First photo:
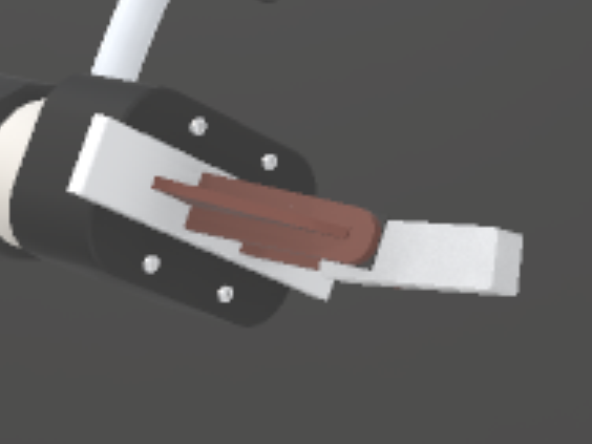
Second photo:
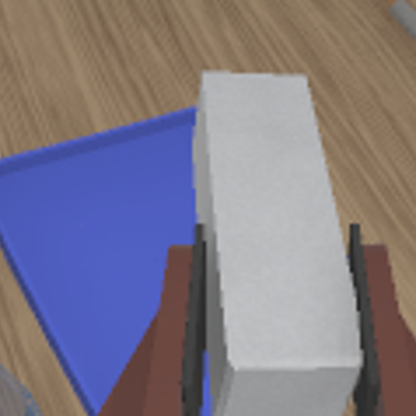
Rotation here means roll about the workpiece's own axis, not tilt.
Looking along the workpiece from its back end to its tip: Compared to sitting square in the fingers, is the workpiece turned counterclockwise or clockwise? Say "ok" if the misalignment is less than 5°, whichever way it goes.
clockwise
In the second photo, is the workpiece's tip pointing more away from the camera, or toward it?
away
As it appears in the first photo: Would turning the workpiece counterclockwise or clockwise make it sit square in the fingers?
clockwise
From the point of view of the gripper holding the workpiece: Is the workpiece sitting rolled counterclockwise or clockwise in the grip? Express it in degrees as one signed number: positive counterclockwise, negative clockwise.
-8
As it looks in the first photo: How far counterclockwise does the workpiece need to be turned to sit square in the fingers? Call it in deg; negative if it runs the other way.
-8
